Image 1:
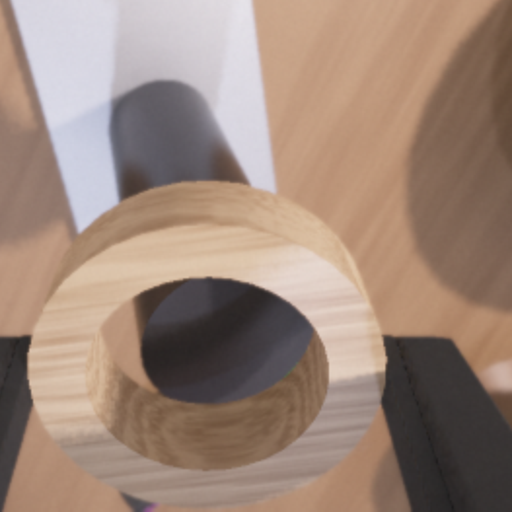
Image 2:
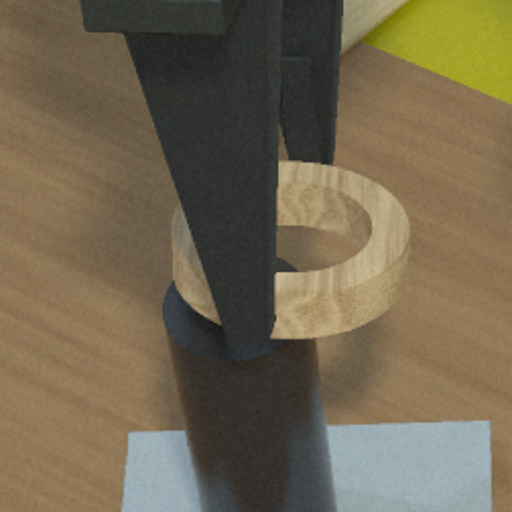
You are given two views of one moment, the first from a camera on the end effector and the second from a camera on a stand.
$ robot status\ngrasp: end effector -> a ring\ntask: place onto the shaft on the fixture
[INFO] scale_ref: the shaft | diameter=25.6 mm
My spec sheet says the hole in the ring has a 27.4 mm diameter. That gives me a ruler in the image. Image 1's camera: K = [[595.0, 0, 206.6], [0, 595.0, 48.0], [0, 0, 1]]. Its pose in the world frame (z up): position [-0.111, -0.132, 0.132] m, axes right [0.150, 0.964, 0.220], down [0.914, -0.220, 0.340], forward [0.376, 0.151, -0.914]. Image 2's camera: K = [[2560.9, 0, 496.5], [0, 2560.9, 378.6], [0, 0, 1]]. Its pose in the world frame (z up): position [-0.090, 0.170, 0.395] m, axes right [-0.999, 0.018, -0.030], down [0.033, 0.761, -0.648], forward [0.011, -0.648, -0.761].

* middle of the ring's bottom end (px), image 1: (207, 320)
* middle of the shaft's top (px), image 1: (230, 338)
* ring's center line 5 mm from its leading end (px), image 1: (207, 350)
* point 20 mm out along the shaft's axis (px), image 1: (276, 480)
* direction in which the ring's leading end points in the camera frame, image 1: [0.00, -0.30, 0.96]
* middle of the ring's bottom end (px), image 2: (290, 270)
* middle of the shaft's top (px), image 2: (236, 304)
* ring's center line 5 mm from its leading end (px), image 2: (290, 246)
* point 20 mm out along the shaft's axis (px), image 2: (223, 223)
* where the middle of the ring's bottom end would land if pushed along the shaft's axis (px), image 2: (293, 289)
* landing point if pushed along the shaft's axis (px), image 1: (199, 292)
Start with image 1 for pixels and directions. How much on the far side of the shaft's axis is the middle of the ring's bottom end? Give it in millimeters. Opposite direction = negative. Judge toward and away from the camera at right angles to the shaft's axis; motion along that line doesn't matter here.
-9.9
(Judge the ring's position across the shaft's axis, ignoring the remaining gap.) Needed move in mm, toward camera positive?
-9.9 mm
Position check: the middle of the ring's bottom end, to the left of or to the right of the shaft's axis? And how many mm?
left, 2.2 mm
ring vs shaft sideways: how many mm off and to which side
2.2 mm, left
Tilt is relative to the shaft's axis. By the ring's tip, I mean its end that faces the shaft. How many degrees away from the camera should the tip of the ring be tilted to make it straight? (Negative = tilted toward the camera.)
-6.2°
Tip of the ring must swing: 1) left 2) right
1
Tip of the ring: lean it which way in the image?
Left
